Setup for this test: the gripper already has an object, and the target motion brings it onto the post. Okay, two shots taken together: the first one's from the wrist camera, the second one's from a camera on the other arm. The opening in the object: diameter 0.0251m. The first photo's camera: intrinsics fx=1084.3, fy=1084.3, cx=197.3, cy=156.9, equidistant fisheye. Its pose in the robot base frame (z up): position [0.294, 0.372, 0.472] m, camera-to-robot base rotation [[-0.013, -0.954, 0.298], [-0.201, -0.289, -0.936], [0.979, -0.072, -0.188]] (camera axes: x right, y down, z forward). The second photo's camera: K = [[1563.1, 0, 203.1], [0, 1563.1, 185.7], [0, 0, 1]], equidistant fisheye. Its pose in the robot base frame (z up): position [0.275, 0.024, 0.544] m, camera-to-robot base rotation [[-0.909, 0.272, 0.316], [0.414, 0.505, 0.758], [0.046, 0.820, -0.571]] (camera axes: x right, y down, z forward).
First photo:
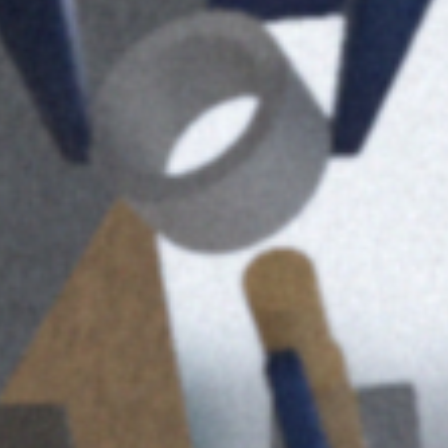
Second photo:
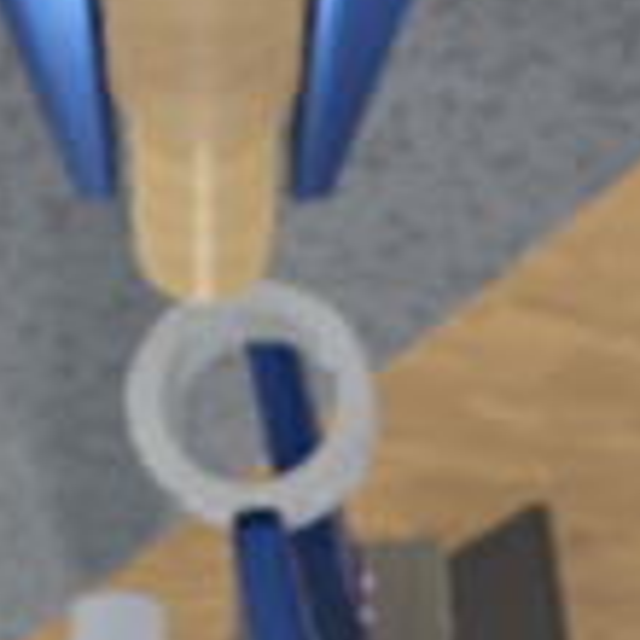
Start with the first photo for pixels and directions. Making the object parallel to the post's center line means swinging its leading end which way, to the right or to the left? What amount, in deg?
left, 15°
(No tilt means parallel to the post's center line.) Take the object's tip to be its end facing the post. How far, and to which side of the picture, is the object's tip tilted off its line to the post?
15° to the right
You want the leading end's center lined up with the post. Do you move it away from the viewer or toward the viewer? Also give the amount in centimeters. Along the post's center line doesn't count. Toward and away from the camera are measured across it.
away, 0.61 cm
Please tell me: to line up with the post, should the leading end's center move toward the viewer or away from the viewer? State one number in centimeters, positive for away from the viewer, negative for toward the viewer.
0.61
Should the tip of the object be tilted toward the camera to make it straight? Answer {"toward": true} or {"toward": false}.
{"toward": true}
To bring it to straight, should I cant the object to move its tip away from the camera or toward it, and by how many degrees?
Tip toward the camera, 5°
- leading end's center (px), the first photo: (234, 162)
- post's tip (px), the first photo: (278, 277)
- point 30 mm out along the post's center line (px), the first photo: (248, 179)
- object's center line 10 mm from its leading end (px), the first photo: (208, 130)
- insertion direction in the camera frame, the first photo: [0.23, 0.65, 0.72]
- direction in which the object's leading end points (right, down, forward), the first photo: [0.45, 0.50, 0.74]
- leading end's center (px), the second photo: (248, 395)
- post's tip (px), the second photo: (203, 244)
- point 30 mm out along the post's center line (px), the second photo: (203, 359)
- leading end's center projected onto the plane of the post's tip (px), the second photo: (257, 243)
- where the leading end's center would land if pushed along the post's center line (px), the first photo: (278, 303)
